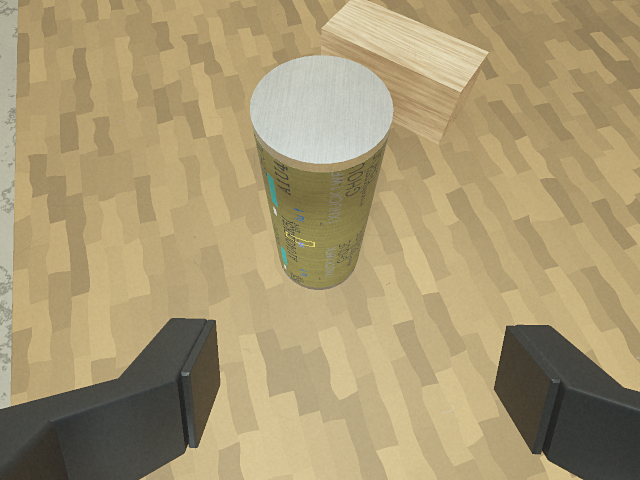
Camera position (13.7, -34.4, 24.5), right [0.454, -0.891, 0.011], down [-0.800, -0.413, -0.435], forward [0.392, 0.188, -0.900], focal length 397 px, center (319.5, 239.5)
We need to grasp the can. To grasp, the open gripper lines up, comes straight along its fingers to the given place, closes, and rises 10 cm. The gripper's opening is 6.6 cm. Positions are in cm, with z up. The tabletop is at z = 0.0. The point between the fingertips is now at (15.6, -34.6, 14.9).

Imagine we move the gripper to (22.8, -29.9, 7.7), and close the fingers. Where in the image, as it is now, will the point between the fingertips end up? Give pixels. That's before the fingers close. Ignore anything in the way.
(319, 202)

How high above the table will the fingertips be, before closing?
7.7 cm

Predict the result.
It's held firmly, and lifts cleanly.

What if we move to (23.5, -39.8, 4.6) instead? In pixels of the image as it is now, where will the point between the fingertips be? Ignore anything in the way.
(493, 297)

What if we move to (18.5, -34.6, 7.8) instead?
(370, 321)
